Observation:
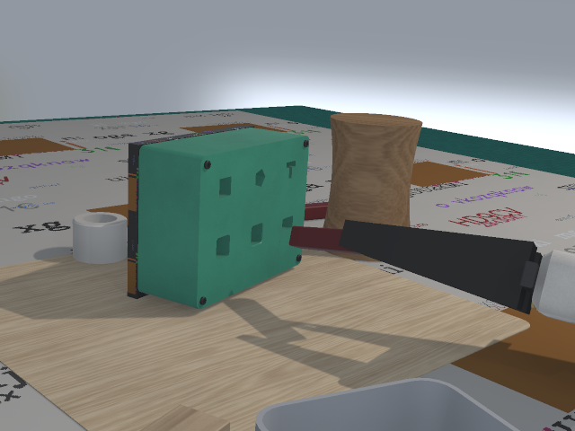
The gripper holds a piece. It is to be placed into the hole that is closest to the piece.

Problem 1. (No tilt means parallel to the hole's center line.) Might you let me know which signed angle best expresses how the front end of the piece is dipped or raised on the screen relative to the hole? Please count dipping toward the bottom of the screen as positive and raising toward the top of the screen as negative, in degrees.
+5°

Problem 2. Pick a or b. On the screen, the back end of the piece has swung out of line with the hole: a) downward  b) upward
b

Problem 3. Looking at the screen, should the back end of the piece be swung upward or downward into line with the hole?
downward

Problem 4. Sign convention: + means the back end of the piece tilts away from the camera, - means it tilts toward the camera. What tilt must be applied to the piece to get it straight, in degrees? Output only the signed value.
+22

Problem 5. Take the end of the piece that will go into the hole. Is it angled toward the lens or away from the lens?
Away from the lens

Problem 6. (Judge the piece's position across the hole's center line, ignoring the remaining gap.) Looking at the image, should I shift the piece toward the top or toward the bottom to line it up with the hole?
Shift it toward the bottom of the image.

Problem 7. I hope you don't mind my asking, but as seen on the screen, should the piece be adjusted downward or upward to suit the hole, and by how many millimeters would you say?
Downward, 4.3 mm

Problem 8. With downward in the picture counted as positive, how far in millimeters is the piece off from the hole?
-4.3 mm

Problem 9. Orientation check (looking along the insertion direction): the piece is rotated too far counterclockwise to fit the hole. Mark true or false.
False

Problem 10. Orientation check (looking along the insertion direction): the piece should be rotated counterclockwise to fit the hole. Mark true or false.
True

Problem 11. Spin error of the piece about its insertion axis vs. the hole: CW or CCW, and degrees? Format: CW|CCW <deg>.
CW 21
